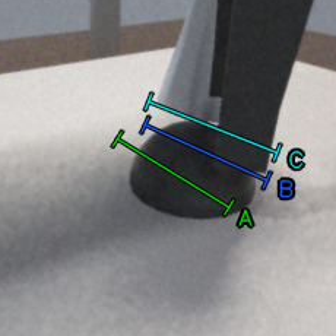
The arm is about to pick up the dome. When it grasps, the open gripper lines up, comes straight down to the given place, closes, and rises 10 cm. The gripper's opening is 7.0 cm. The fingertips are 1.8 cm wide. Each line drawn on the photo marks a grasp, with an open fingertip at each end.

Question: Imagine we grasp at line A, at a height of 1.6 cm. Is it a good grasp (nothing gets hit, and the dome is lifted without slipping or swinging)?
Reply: No
